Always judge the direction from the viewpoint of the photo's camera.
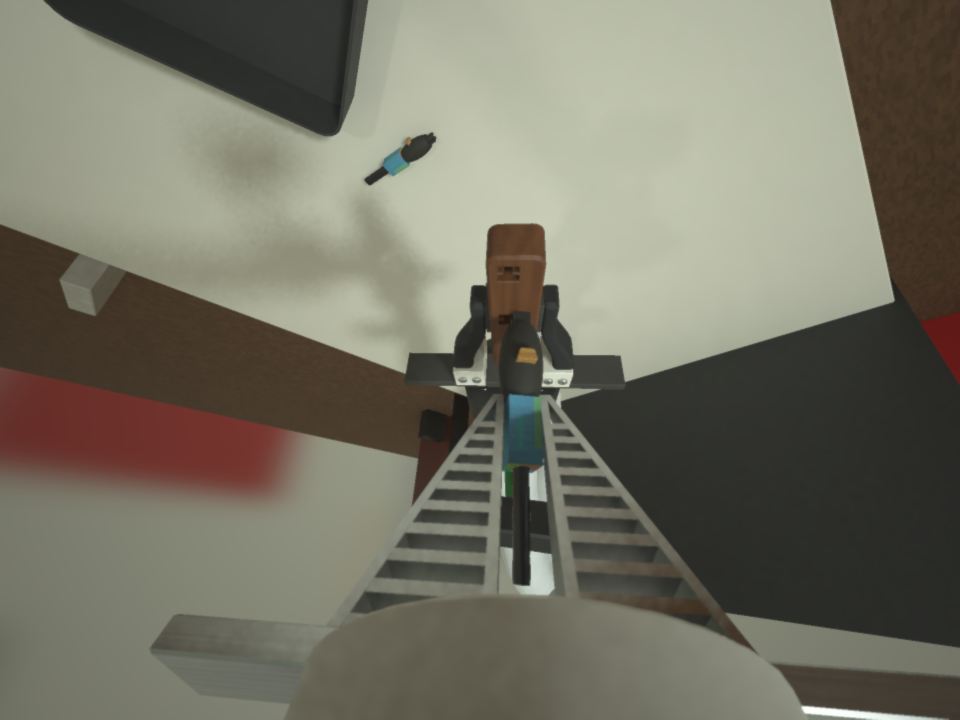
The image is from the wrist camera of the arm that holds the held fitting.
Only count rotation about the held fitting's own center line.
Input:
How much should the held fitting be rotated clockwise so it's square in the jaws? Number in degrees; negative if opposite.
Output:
-10.0

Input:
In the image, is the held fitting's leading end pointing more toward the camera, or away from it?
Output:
away
